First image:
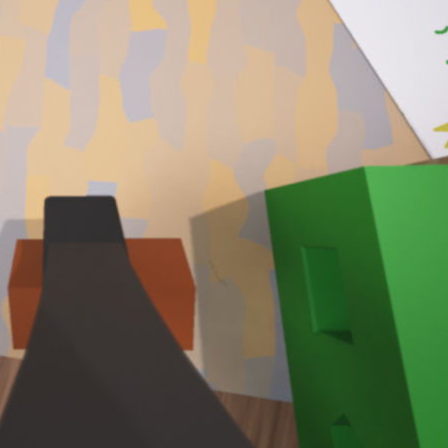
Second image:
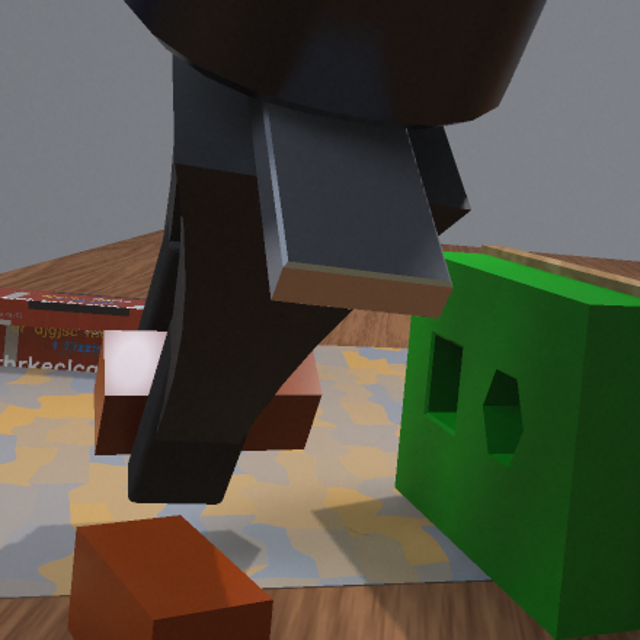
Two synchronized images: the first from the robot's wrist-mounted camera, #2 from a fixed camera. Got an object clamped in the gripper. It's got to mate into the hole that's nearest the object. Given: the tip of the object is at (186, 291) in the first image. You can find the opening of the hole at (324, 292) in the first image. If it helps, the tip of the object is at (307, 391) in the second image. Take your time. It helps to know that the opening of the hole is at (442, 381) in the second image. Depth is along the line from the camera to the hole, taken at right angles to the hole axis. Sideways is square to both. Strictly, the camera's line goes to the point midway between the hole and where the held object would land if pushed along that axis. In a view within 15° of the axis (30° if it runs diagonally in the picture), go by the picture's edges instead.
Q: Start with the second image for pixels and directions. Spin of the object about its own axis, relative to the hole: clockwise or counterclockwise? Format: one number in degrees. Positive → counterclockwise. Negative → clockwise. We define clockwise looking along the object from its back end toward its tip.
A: -35.4
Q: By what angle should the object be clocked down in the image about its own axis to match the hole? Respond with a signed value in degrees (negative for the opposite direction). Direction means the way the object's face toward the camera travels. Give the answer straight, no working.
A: -35.4
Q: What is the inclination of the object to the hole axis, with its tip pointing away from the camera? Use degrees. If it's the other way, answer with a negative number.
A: 0.0
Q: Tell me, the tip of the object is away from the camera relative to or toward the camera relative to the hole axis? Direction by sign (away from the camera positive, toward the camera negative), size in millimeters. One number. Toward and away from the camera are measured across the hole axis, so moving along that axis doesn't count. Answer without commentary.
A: +0.4
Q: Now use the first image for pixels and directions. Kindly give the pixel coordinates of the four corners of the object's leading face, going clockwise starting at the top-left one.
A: (180, 237), (195, 287), (193, 350), (179, 294)
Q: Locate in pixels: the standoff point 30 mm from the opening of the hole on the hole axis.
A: (186, 292)
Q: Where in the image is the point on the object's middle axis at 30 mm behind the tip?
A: (55, 291)
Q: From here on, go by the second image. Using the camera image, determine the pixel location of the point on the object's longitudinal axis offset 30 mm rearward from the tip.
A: (152, 392)
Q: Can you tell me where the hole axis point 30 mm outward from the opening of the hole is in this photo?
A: (306, 381)
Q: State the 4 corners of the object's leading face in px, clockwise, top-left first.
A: (309, 334), (322, 394), (304, 449), (293, 388)
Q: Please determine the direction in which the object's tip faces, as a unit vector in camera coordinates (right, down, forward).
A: [0.88, 0.08, 0.47]
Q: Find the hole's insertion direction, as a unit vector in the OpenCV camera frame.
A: [0.88, 0.08, 0.47]
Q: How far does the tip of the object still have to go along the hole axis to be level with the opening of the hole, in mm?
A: 29.7 mm
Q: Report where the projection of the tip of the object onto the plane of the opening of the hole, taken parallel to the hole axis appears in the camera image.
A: (441, 390)
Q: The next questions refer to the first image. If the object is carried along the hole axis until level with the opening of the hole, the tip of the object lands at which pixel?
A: (320, 291)
